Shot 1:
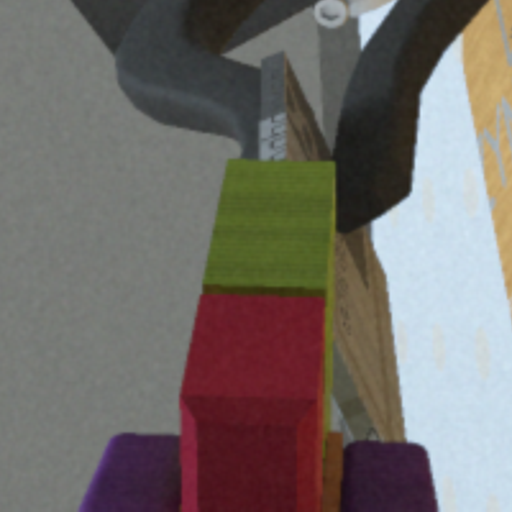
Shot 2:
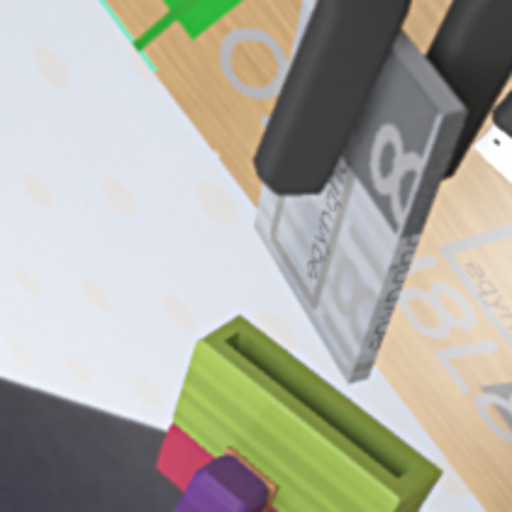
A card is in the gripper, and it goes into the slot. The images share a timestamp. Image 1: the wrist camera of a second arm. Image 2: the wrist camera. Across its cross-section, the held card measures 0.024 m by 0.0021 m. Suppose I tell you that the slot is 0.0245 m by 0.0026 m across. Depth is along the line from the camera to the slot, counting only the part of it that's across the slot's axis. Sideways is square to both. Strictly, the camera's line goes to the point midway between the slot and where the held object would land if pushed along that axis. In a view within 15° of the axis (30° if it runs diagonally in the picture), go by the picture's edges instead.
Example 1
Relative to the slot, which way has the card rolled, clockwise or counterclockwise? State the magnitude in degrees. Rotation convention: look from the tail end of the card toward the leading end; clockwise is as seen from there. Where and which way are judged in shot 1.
23° clockwise

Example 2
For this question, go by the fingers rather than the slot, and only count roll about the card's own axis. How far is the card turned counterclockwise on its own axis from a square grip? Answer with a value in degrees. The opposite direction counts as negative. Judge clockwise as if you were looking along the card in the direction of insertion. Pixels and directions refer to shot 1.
11

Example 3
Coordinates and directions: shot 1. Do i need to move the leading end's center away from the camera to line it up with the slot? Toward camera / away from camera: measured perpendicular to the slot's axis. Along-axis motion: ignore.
no

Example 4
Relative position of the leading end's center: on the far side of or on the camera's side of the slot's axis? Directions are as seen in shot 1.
far side

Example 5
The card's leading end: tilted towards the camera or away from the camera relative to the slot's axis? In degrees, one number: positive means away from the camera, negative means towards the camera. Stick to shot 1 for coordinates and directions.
-3

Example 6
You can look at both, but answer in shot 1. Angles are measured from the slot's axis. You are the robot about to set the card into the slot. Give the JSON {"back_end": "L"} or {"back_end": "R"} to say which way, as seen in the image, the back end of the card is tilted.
{"back_end": "L"}

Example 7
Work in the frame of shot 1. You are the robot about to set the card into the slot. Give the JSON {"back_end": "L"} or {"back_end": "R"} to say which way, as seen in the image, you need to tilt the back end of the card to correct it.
{"back_end": "R"}

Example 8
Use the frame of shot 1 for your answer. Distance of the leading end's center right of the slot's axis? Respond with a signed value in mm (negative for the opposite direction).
4.0
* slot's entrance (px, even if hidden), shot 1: (281, 351)
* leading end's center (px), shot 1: (338, 380)
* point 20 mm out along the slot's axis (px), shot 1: (300, 190)
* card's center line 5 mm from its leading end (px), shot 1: (336, 339)
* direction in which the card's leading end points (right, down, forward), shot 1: [0.05, 0.31, -0.95]
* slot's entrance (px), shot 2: (315, 401)
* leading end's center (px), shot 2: (307, 301)
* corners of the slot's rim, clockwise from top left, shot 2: (223, 341), (240, 330), (415, 466), (397, 478)
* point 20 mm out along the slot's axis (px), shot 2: (381, 259)
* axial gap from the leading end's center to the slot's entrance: 6.8 mm
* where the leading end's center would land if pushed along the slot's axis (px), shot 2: (289, 346)
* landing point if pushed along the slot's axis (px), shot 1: (334, 444)
